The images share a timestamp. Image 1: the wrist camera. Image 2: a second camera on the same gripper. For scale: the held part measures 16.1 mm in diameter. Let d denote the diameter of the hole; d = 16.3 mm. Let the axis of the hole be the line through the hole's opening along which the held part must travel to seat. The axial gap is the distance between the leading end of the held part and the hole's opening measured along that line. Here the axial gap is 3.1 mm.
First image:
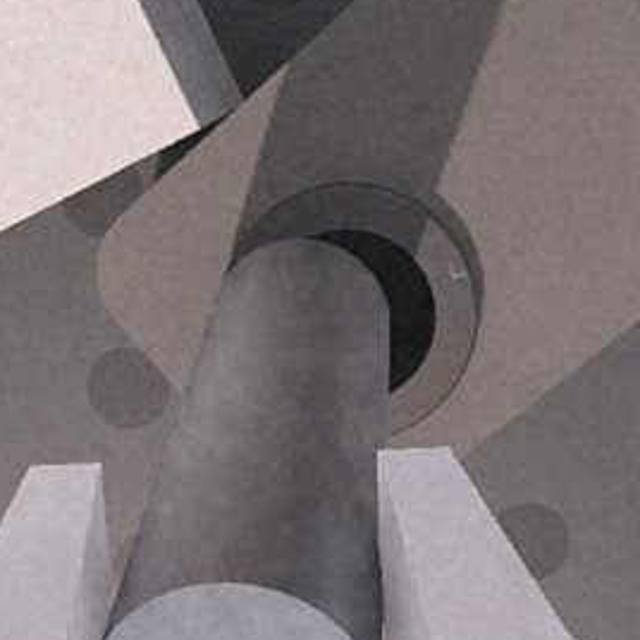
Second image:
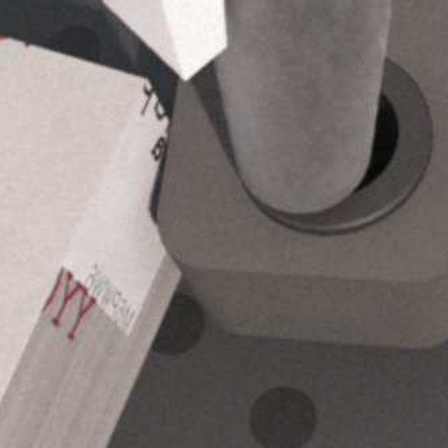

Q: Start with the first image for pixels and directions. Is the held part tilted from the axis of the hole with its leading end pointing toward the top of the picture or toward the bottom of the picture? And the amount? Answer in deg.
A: up, 10 degrees
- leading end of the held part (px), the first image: [299, 325]
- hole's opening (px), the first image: [346, 318]
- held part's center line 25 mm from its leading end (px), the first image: [279, 444]
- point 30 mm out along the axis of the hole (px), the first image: [332, 398]
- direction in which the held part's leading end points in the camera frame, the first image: [0.12, -0.45, 0.88]
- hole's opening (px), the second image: [330, 135]
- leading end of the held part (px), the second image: [302, 146]
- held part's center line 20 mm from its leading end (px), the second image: [299, 79]
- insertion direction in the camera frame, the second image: [0.21, 0.23, 0.95]
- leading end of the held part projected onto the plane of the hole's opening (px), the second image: [305, 158]
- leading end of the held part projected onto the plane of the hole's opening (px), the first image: [302, 318]
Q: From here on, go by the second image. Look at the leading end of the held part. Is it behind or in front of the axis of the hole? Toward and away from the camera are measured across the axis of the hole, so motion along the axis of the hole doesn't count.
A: in front
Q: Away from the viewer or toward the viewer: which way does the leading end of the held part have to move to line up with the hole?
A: away
